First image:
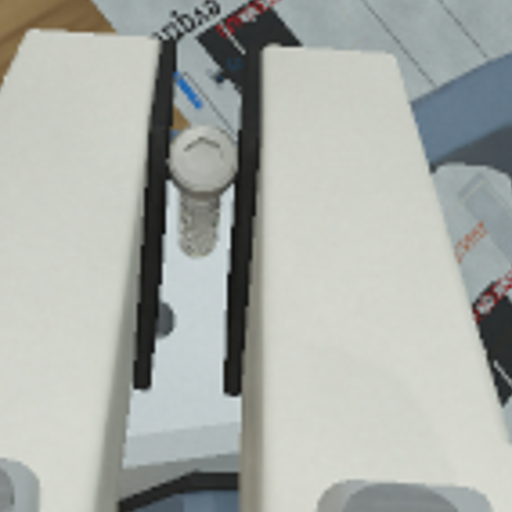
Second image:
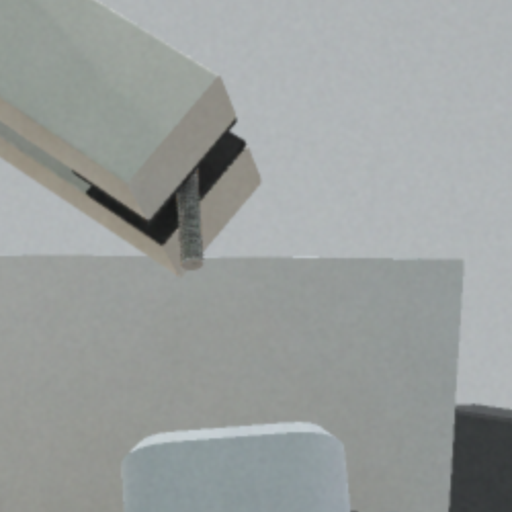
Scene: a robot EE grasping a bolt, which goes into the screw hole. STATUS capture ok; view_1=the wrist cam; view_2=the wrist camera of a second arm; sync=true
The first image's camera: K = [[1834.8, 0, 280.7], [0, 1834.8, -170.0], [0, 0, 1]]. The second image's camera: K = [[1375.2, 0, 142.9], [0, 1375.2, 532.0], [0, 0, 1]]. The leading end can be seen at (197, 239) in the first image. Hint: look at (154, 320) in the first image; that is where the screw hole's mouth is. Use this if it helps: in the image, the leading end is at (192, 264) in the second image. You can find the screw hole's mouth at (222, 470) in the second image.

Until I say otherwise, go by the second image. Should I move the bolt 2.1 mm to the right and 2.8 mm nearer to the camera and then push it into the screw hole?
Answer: Not yet. That move goes the wrong way. Shift the bolt 2.1 mm to the right and 2.8 mm further from the camera. Then push it straight in.
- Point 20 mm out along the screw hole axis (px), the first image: (155, 248)
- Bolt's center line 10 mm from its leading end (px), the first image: (200, 193)
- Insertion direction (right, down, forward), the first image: [-0.06, 0.51, 0.86]
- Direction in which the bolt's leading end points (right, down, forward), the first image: [-0.06, 0.51, 0.86]
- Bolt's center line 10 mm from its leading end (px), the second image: (188, 196)
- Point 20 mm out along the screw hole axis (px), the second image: (212, 324)
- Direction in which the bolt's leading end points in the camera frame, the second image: [0.04, 0.95, -0.32]
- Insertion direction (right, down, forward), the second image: [0.04, 0.95, -0.32]
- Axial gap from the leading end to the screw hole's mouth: 27.2 mm
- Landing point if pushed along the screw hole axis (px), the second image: (204, 463)
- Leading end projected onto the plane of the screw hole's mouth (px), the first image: (190, 339)
